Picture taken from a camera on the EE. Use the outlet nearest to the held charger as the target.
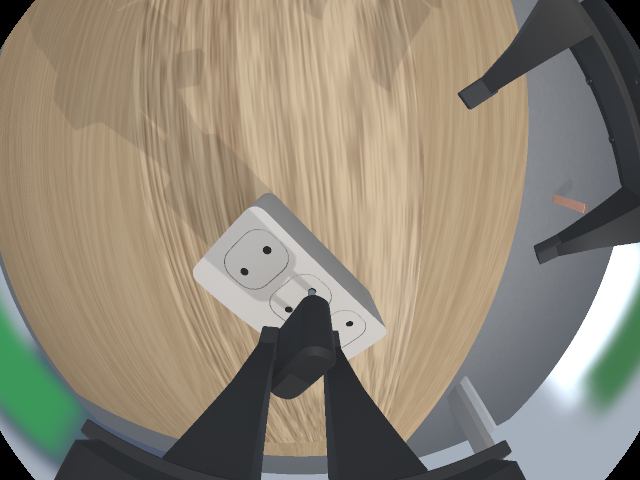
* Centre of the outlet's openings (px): [300, 300]
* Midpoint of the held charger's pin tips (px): [302, 304]
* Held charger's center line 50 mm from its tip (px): [299, 370]
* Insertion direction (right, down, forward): [-0.06, -0.34, 0.94]
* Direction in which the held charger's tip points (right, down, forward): [-0.04, -0.31, 0.95]
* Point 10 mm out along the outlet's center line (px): [300, 311]
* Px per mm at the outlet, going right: 1.7
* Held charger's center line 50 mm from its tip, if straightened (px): [303, 372]
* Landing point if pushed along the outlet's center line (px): [302, 302]
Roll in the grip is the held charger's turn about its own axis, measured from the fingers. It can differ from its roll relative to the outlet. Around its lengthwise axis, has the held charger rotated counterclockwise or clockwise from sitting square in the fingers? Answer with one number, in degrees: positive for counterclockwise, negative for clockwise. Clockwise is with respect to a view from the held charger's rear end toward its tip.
-29.2
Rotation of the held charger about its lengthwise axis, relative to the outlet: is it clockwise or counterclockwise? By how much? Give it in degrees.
Counterclockwise, 14.2°
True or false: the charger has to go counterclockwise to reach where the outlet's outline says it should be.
False.
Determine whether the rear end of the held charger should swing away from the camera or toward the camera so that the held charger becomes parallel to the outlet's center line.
Away
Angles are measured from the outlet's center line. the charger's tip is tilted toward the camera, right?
no
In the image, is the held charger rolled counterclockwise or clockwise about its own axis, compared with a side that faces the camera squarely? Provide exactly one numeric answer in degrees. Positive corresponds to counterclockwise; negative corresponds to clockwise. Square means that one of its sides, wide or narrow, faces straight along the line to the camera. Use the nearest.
-29.4
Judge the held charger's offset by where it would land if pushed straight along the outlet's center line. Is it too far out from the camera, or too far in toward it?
Too far out from the camera, 1.2 mm.
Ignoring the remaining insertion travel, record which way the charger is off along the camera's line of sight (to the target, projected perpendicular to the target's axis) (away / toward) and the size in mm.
Away, 1.2 mm
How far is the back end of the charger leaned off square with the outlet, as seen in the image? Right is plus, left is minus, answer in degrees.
-1.7°
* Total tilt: 2.6°
